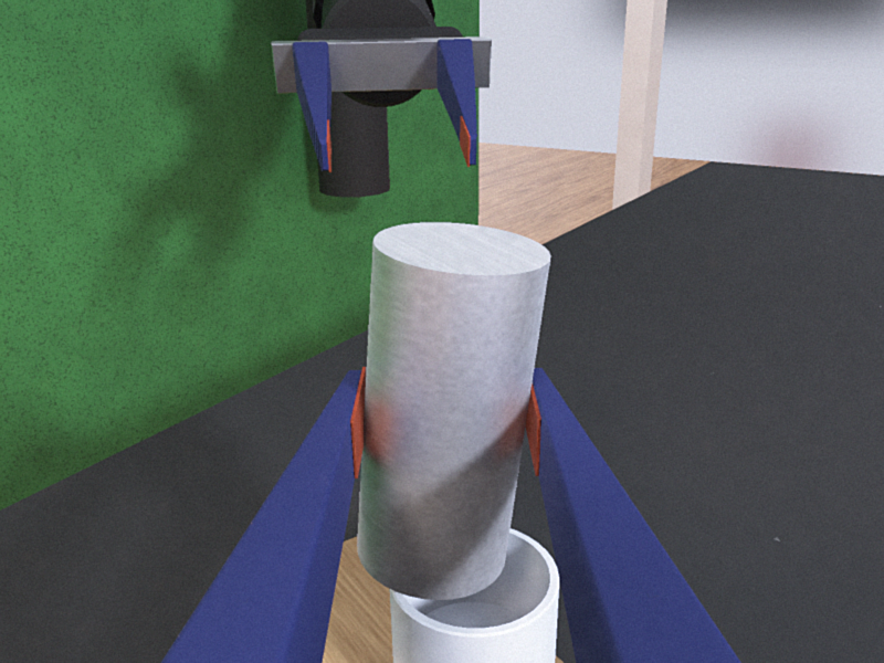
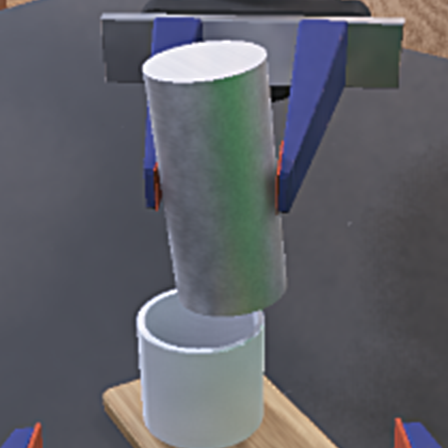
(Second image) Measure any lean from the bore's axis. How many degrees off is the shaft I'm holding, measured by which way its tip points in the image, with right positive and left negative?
6°
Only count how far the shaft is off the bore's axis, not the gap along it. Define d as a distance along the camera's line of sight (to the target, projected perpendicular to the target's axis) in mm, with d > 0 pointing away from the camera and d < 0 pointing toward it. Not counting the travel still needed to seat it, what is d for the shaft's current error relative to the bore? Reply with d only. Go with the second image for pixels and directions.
1.3
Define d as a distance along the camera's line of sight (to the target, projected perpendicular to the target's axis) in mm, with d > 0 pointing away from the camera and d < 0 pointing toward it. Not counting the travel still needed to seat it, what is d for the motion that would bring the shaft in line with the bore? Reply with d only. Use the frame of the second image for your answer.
-1.3
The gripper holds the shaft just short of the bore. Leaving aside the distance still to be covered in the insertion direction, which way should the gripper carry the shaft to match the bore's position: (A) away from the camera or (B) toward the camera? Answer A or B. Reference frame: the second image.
B
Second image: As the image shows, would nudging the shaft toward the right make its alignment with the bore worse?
Yes
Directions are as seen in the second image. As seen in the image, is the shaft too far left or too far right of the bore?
Too far right
